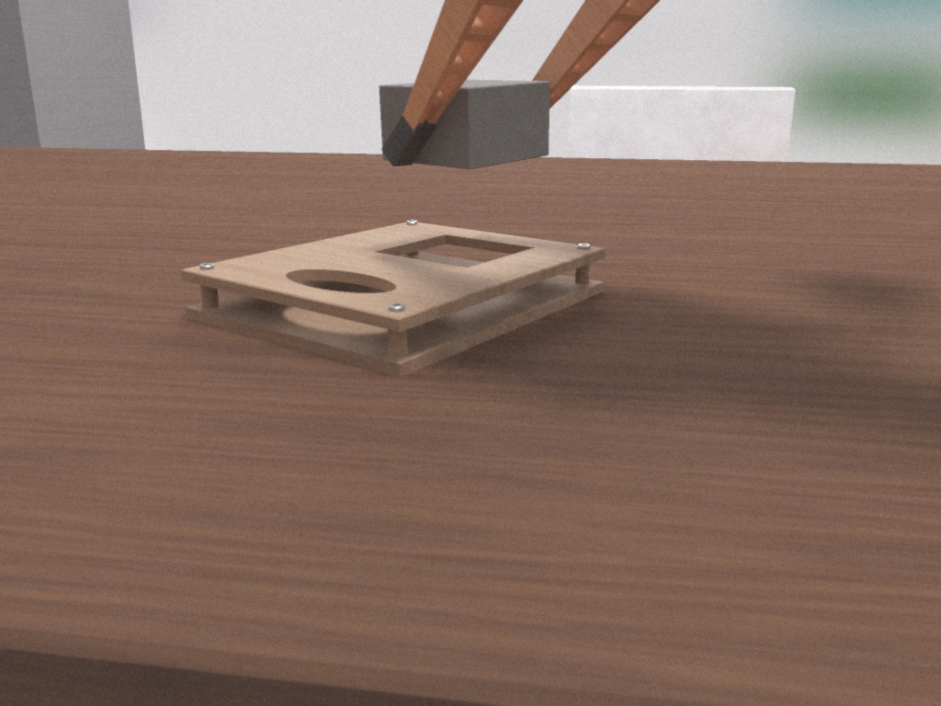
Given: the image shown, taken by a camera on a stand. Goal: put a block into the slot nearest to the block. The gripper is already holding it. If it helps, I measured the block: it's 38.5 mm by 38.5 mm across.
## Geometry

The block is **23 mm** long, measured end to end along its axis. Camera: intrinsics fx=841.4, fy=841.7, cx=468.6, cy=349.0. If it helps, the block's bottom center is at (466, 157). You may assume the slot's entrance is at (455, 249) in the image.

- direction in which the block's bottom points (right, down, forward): [0.02, 0.94, 0.35]
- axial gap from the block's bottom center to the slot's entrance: 31 mm
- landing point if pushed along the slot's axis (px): (465, 251)
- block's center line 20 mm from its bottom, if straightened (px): (466, 94)
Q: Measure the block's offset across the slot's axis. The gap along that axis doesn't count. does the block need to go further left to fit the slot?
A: yes
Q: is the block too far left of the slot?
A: no
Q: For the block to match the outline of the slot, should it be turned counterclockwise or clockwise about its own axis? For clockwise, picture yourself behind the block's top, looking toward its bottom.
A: counterclockwise
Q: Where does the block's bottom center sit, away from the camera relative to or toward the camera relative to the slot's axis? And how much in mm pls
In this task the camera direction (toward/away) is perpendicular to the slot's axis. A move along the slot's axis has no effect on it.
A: toward, 3 mm
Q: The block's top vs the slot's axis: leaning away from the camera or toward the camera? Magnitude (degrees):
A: toward, 2°
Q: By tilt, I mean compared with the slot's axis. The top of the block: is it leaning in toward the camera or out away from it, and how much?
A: In toward the camera, 2 degrees
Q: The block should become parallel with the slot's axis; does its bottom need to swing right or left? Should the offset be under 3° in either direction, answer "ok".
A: ok
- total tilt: 2°
